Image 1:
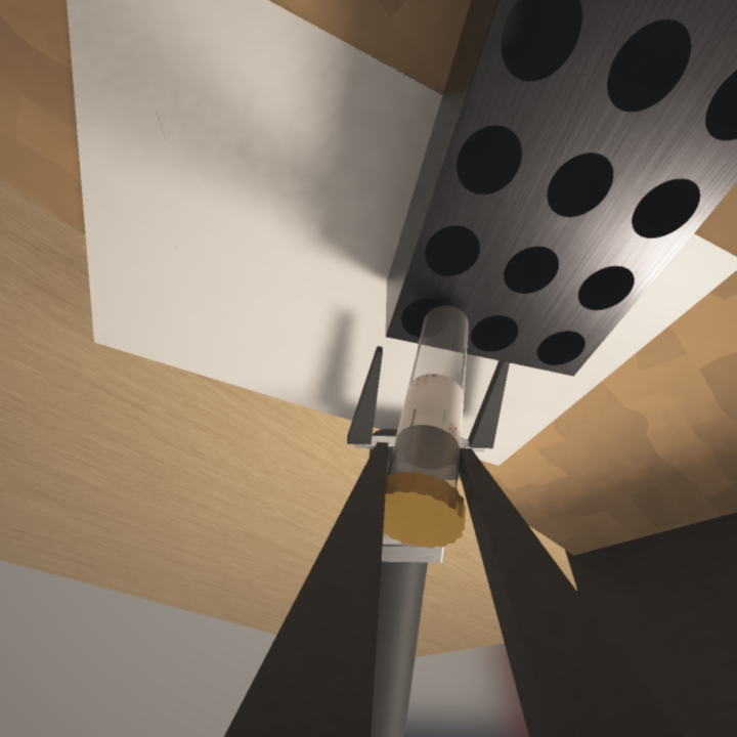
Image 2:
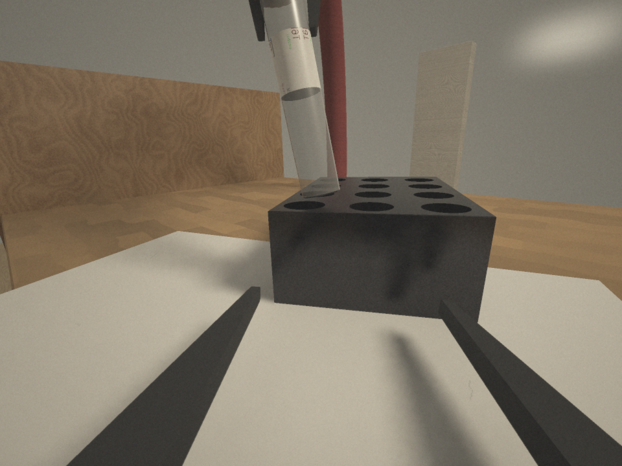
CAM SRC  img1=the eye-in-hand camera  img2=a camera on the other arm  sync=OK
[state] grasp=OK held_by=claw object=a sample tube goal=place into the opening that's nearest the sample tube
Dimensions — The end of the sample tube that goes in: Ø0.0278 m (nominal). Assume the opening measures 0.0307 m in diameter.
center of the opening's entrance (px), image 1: (424, 319)
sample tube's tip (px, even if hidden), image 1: (445, 324)
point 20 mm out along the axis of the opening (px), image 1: (426, 338)
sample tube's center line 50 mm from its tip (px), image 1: (438, 372)
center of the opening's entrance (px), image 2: (304, 205)
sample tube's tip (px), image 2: (321, 194)
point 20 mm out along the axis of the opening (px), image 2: (303, 177)
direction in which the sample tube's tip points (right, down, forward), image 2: [0.21, 0.95, 0.22]
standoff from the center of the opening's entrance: 7.3 mm
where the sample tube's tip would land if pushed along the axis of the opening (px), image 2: (321, 204)
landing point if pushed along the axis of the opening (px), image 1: (444, 317)
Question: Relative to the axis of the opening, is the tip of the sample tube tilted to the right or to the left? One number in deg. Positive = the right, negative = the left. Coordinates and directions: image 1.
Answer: +9
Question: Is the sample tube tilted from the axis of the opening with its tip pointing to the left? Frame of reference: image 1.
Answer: no
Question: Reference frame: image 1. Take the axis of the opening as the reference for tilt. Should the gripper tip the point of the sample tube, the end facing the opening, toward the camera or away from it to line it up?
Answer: Toward the camera
